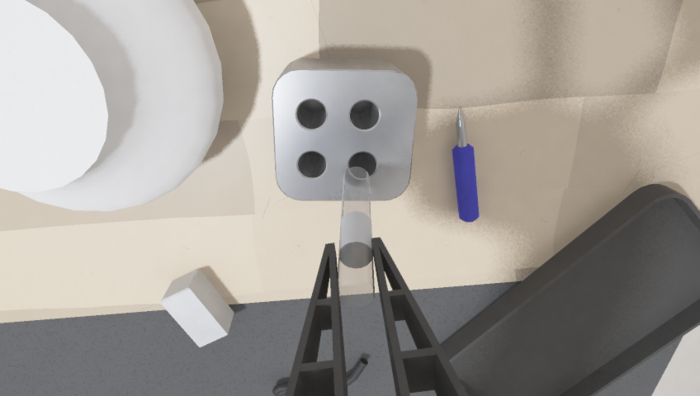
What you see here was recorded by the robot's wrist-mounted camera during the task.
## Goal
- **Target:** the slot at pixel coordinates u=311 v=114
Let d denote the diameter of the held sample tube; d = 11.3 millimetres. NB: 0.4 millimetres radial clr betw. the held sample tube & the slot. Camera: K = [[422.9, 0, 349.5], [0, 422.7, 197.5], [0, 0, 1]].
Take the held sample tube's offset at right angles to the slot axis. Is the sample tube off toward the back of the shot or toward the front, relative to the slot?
Toward the back
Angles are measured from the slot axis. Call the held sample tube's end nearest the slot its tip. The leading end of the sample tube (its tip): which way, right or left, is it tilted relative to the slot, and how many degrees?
Right, 4°
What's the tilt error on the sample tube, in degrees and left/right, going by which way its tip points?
4° right
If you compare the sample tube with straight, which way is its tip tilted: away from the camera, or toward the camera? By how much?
Toward the camera, 8 degrees
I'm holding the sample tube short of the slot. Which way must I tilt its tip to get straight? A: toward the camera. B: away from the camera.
B
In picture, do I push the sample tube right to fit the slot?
No
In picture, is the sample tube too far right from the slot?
Yes
